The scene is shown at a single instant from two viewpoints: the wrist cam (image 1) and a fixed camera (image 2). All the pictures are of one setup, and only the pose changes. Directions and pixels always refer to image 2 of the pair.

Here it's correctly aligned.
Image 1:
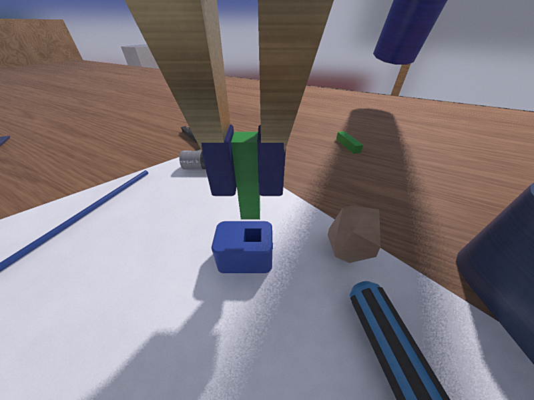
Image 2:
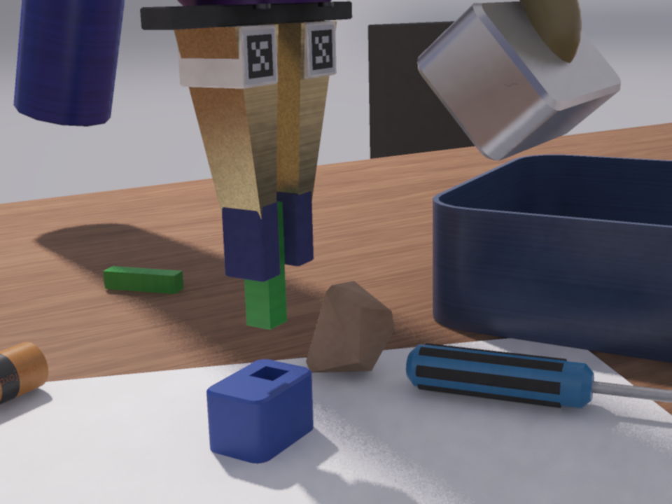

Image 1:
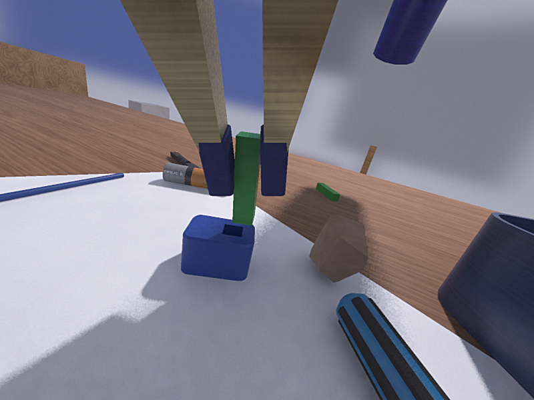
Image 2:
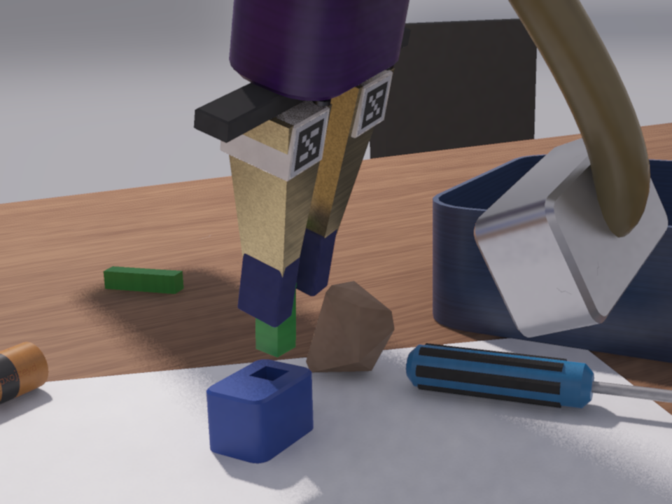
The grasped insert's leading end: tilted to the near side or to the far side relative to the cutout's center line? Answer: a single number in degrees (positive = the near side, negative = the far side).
-8
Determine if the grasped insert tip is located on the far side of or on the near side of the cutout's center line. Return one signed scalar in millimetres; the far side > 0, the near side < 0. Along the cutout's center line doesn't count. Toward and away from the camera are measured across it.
4
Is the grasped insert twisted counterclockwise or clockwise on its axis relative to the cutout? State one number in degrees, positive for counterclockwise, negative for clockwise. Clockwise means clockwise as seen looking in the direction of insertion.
-6
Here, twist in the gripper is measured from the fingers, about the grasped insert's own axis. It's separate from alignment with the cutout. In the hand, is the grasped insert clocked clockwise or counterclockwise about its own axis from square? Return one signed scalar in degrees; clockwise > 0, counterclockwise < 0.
5
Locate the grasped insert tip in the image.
(275, 347)
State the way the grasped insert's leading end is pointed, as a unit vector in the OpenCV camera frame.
[-0.02, 0.92, 0.38]

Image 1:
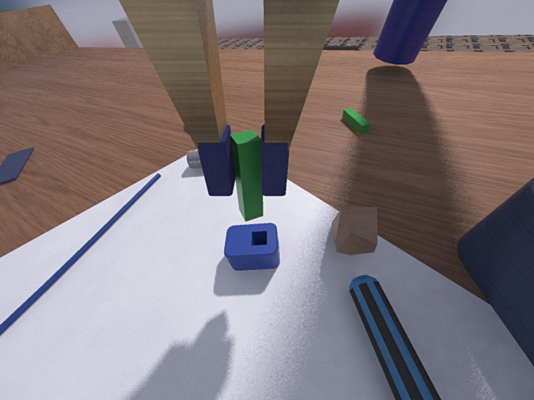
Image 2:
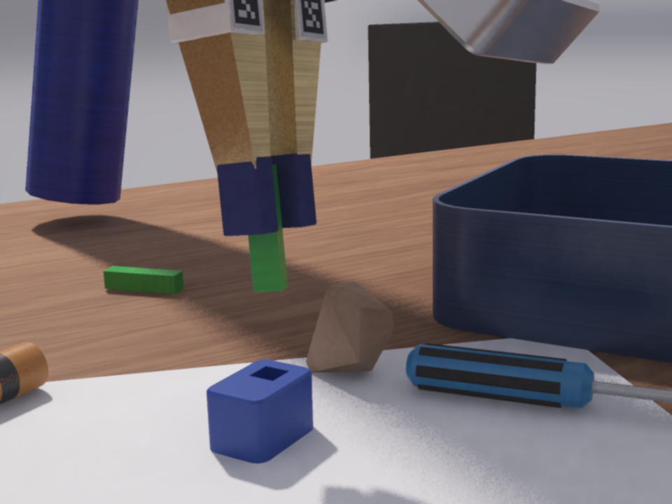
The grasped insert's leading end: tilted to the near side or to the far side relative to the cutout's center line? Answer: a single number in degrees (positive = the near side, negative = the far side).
10
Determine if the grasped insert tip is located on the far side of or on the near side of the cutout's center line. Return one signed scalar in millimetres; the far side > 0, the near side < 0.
-1
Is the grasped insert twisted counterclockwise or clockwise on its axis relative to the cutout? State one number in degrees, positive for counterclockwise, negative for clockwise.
24
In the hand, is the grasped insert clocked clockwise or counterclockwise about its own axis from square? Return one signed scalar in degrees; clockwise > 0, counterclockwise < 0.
-24
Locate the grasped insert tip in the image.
(271, 289)
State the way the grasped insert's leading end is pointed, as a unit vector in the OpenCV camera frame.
[0.09, 0.99, 0.09]
